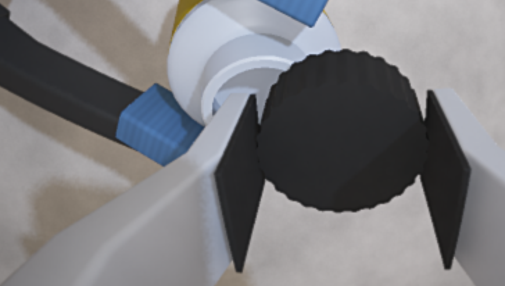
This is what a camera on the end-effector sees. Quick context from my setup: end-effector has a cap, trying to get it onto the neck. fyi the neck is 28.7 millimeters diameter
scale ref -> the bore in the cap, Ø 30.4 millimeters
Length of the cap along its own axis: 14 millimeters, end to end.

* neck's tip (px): [262, 109]
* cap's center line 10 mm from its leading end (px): [342, 145]
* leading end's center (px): [341, 117]
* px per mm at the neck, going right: 4.2
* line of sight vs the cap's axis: 36 degrees
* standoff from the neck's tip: 0.0048 m

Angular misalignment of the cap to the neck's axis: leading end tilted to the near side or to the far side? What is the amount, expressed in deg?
7 degrees to the far side

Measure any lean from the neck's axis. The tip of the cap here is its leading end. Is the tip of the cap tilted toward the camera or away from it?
away
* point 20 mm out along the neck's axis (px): [273, 171]

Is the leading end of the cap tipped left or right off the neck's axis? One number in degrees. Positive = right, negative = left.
13

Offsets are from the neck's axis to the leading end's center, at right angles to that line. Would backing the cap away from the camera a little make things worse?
Yes

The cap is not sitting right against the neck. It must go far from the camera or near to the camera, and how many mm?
Near to the camera, by 5.1 mm.
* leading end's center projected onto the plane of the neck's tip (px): [336, 105]
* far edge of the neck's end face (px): [276, 148]

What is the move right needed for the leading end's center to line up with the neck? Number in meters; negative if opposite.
-0.0174

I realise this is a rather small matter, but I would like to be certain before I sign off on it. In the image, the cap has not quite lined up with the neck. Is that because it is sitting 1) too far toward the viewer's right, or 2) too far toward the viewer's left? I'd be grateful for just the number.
1
